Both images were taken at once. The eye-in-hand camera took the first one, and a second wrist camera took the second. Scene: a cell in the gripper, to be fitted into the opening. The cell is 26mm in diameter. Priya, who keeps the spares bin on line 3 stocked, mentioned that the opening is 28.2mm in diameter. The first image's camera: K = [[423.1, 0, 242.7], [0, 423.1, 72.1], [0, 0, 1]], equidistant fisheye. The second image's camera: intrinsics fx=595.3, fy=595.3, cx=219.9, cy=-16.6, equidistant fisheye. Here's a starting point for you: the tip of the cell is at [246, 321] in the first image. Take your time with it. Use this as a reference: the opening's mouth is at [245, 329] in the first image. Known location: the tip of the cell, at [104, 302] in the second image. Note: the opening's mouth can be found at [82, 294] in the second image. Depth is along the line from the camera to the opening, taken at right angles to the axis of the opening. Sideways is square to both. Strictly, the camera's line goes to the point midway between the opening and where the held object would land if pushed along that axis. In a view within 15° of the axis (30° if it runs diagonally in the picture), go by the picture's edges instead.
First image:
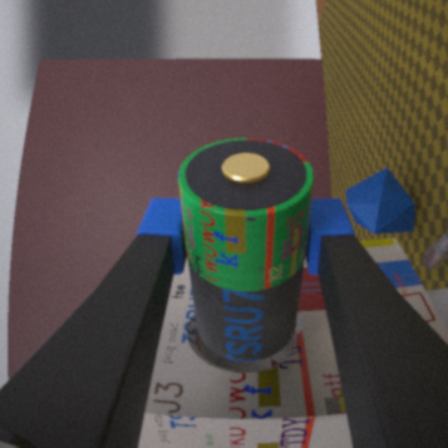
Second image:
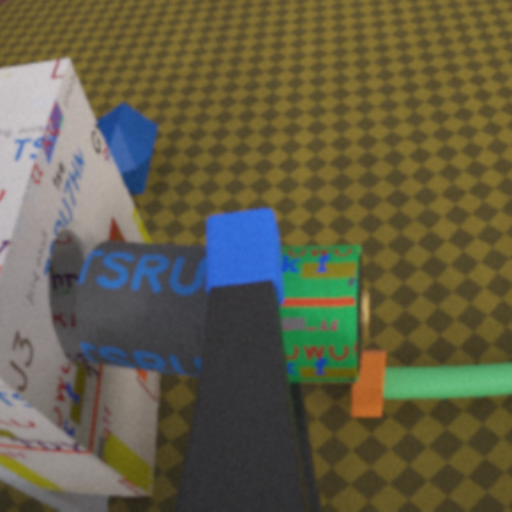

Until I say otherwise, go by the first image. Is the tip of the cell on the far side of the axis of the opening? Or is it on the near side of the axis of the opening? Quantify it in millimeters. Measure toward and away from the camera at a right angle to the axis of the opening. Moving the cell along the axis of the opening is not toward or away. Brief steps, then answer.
The first image: tip at [246, 321], opening at [245, 329]
The second image: tip at [104, 302], opening at [82, 294]
Let g be the gap along the axis, d the offset away from the first image's camera, and s the offset to the right in the first image
s ≈ 0.1 mm
In the first image it looks 2.2 mm out along the axis: 0.7 g + 0.72 d = 2.2
In the second image it looks 1.7 mm across the axis (down is positive): -0.84 d + 0.54 s = 1.7
Solving: g = 5.2 mm, d = -2.0 mm
So: Near side, 2.0 mm
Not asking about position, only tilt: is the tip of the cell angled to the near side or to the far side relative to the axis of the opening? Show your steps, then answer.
Tip at [246, 321]
50 mm back along its center line: [246, 170]
If it were straight, that would be at [246, 149]
The difference has a component of 17.3 px to the near side
At about 1.92 px/mm, that's 17.3 / 1.92 = 9.0 mm
Its back end leans asin(9.0 / 50) = 10° that way, so its tip points to the far side
So: Far side
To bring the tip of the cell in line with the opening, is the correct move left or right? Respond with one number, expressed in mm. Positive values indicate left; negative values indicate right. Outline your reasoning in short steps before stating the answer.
Tip at [246, 321], opening at [245, 329]
Gap along the axis ≈ 5.1 mm
Pushed straight in, it lands at [246, 334]
Its miss has a component of 0.4 px right
Scale that way ≈ 3.7 px/mm
Offset = 0.4 / 3.7 = 0.1 mm
So: +0.1
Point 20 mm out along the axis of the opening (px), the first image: [246, 275]
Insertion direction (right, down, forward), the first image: [0.00, 0.98, 0.19]
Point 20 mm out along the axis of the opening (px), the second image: [176, 289]
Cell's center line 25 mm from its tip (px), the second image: [225, 312]
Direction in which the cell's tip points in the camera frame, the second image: [-0.96, 0.09, 0.25]
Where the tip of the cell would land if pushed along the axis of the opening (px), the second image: [81, 302]
